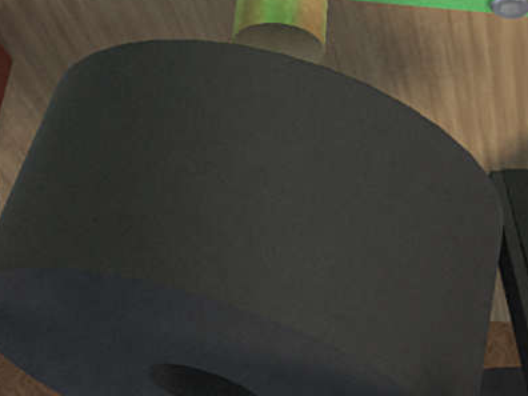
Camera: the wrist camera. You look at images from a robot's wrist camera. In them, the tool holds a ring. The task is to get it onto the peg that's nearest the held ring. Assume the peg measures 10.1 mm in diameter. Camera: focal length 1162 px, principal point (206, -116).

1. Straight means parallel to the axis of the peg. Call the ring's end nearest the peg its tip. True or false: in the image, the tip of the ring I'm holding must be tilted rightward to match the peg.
False

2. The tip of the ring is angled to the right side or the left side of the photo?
It is angled to the right side.

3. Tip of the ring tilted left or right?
Right
